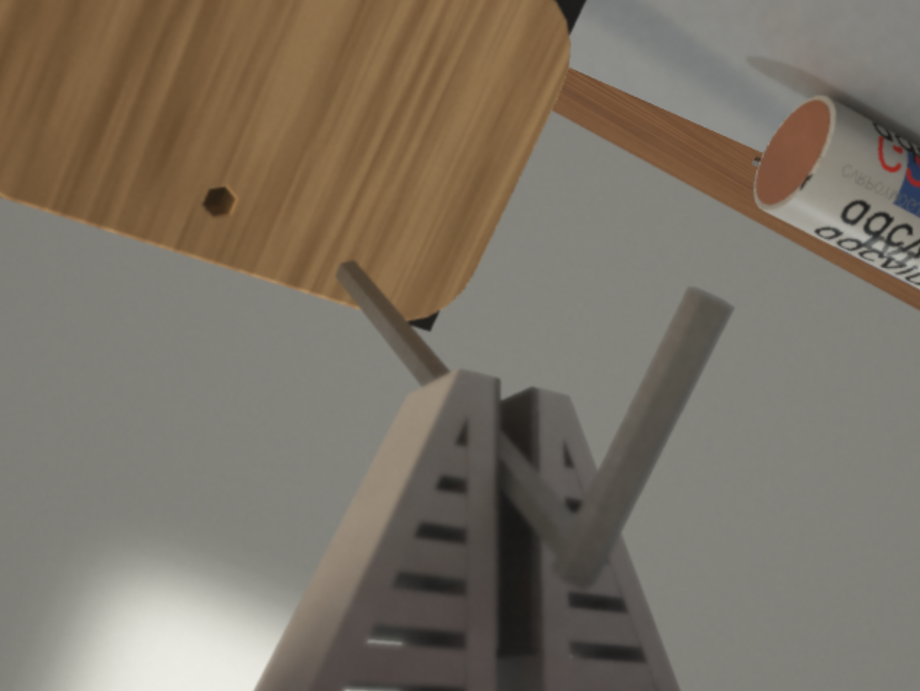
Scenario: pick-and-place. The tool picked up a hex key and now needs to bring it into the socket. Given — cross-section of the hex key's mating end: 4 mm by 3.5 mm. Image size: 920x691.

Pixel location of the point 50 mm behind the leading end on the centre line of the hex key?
(488, 441)
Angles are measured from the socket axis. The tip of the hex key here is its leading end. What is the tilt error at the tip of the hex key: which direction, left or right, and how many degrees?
Right, 6°
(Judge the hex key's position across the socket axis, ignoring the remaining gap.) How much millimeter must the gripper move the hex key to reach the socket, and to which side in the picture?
14 mm to the left
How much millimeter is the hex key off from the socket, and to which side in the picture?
14 mm to the right
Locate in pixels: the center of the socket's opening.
(219, 202)
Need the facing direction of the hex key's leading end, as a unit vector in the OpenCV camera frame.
[-0.41, -0.40, 0.82]
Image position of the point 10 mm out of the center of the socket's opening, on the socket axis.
(242, 224)
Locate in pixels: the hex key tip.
(348, 272)
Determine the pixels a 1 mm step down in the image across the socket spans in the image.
7.0
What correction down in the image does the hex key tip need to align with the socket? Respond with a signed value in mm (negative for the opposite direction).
-10
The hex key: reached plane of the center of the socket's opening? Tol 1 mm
no
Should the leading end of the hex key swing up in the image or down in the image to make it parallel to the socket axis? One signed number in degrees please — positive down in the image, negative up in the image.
-1
